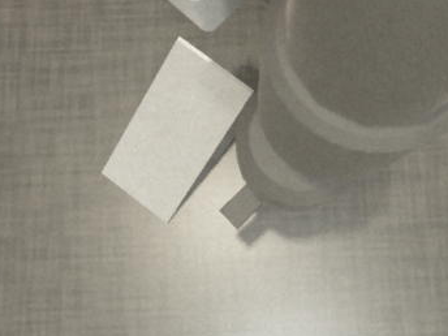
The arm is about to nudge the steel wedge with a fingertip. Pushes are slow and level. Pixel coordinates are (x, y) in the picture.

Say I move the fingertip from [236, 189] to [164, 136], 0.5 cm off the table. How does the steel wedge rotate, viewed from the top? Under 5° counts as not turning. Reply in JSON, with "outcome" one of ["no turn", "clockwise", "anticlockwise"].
{"outcome": "clockwise"}
